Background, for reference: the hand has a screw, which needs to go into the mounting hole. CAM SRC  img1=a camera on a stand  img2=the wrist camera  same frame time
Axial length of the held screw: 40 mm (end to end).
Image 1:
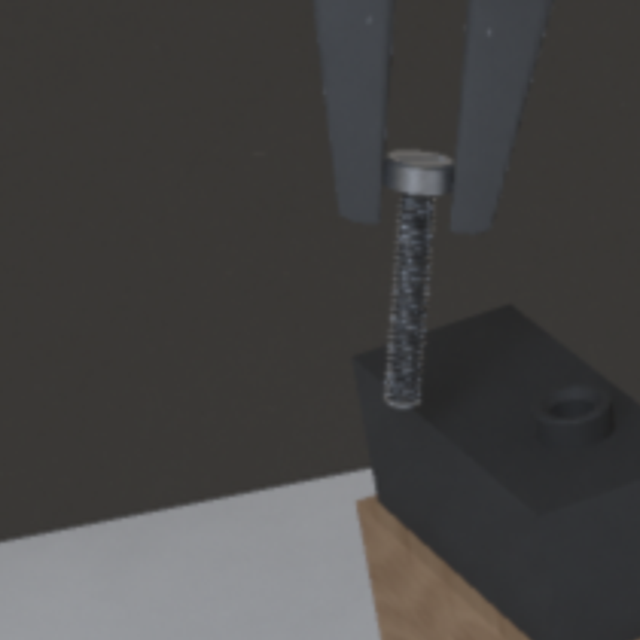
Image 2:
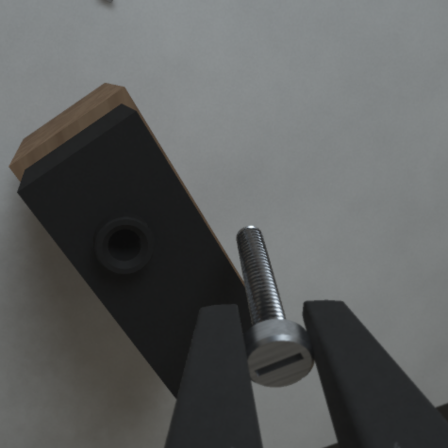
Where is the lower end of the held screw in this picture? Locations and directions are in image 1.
(402, 402)
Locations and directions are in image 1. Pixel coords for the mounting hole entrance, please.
(571, 402)
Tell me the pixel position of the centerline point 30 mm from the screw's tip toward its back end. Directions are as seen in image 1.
(415, 219)
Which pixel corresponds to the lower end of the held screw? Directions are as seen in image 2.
(249, 236)
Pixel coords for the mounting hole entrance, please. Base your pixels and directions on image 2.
(125, 247)
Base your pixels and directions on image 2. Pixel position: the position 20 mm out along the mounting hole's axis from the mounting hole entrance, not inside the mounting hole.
(138, 280)
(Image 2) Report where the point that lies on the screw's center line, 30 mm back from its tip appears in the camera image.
(269, 324)
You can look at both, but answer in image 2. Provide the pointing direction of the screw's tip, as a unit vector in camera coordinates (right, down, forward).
[0.03, -0.58, 0.82]
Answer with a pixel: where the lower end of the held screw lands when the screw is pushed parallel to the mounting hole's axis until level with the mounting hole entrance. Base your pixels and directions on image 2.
(245, 233)
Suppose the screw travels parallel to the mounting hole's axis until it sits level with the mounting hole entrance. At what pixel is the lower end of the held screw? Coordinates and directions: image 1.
(404, 418)
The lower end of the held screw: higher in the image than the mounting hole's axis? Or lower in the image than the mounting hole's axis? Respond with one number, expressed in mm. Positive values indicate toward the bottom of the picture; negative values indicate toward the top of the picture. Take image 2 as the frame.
-1.8
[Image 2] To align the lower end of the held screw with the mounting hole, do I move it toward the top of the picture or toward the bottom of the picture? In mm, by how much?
Down, 1.8 mm
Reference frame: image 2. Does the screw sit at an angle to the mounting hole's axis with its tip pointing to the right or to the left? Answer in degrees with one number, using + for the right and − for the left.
+11
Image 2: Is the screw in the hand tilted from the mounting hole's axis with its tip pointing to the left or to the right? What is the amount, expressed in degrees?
Right, 11°
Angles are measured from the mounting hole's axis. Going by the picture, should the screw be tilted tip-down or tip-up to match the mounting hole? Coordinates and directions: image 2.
tip-down
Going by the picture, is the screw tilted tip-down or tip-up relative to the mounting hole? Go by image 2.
tip-up
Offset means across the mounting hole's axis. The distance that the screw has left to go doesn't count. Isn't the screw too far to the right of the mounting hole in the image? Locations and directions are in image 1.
No
